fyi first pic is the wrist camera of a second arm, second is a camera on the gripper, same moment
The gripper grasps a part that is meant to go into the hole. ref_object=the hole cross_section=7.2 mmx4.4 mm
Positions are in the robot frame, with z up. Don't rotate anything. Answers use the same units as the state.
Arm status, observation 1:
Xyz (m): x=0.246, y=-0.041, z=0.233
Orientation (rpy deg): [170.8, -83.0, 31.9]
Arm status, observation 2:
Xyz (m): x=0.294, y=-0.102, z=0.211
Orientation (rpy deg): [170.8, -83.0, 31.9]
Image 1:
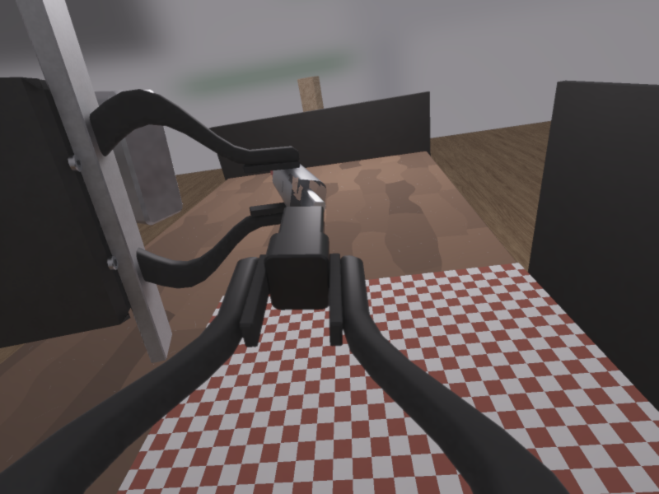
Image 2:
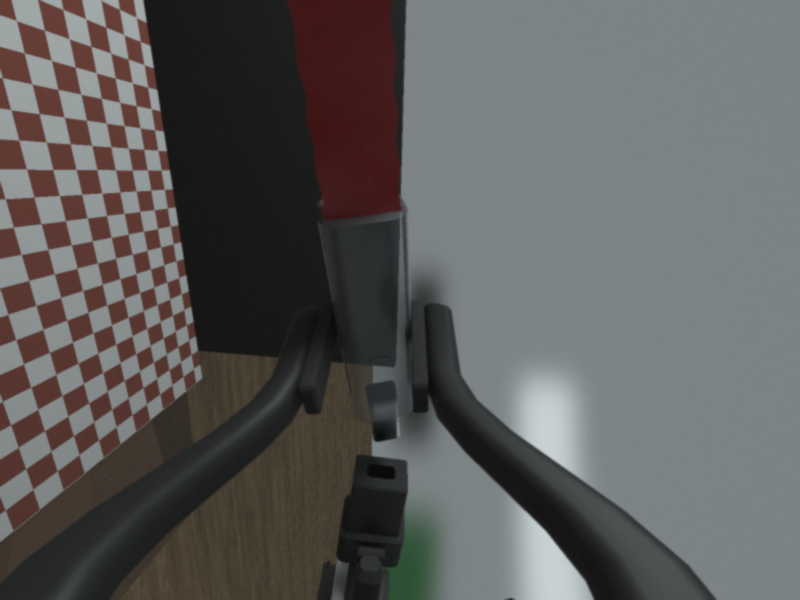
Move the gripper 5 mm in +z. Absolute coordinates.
x=0.294, y=-0.102, z=0.216

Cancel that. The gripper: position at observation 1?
x=0.246, y=-0.041, z=0.233
